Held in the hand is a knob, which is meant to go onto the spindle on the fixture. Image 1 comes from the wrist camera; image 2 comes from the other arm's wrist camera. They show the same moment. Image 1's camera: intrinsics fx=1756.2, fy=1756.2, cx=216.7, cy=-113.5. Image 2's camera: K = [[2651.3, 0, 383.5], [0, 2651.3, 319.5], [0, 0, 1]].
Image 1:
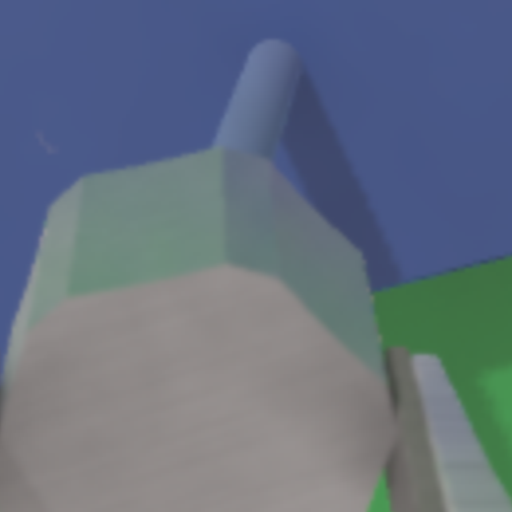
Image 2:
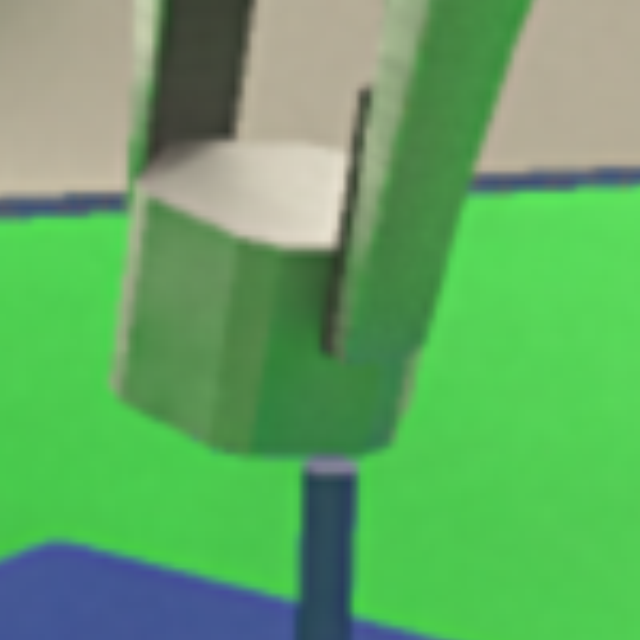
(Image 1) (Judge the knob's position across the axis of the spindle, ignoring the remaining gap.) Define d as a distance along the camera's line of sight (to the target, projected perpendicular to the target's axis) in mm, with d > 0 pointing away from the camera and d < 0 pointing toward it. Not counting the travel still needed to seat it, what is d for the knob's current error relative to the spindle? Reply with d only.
7.8
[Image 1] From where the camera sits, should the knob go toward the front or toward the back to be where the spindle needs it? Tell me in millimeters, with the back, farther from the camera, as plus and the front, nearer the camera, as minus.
-7.8 mm
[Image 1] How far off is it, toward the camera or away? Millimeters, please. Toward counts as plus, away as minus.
-7.8 mm
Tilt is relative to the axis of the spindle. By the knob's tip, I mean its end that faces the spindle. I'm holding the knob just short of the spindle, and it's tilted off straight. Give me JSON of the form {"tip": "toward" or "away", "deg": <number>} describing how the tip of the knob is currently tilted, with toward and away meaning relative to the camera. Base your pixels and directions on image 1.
{"tip": "away", "deg": 3}
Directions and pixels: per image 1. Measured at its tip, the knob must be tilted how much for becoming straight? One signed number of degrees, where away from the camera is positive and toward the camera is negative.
-3°
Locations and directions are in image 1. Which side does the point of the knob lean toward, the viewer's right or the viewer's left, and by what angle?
The viewer's left, 9°
